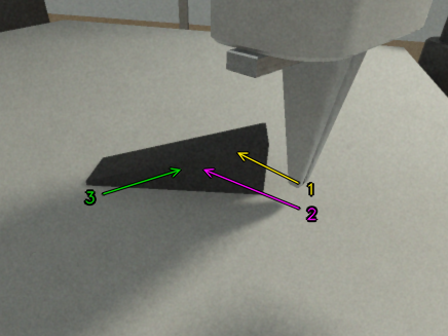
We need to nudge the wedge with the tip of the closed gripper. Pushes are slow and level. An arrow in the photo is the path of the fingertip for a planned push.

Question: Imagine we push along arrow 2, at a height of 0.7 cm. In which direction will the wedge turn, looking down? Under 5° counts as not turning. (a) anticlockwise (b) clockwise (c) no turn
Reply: a
